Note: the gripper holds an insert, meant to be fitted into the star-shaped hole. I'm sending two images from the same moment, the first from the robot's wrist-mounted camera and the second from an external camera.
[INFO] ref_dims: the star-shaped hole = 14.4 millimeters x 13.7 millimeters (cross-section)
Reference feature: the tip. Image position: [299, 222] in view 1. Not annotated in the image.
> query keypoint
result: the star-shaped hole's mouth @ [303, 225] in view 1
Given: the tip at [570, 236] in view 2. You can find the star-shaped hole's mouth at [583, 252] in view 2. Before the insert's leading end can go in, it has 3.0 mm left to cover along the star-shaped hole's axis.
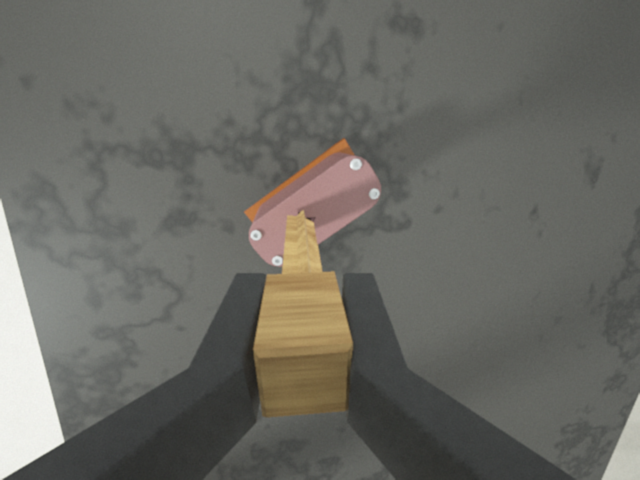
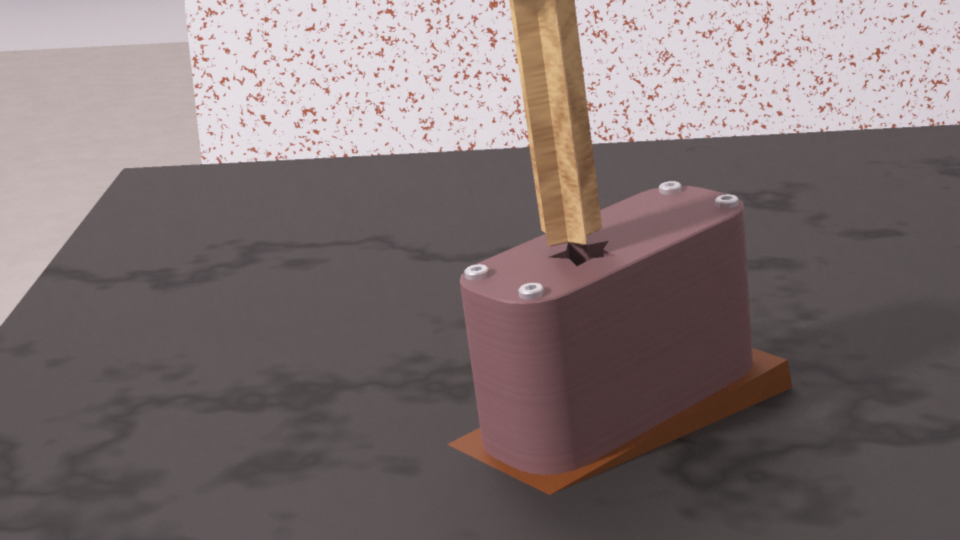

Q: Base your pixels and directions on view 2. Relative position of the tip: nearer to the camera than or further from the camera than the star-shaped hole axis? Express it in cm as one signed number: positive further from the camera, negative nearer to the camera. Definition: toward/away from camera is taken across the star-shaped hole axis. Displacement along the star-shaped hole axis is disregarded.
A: 0.22
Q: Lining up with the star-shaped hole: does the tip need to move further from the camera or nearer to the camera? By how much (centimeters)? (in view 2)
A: Nearer, 0.22 cm
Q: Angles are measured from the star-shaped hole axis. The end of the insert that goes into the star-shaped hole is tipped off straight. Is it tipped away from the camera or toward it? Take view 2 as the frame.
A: away
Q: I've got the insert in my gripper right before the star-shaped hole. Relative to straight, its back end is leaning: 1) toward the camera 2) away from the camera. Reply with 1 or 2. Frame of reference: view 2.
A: 1
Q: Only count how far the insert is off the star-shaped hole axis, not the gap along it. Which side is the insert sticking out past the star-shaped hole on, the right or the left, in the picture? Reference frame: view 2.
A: left
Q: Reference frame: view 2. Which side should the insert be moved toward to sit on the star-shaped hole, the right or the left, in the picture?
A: right
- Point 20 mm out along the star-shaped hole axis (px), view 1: [305, 239]
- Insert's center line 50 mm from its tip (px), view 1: [301, 277]
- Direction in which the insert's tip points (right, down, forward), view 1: [-0.08, -0.40, 0.92]
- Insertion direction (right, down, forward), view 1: [-0.11, -0.33, 0.94]
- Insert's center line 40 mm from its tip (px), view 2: [546, 53]
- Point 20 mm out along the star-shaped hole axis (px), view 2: [574, 161]
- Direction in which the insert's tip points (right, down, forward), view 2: [0.15, 0.89, 0.44]
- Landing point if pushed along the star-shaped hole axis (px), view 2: [572, 249]
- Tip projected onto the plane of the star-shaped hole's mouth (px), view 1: [299, 220]
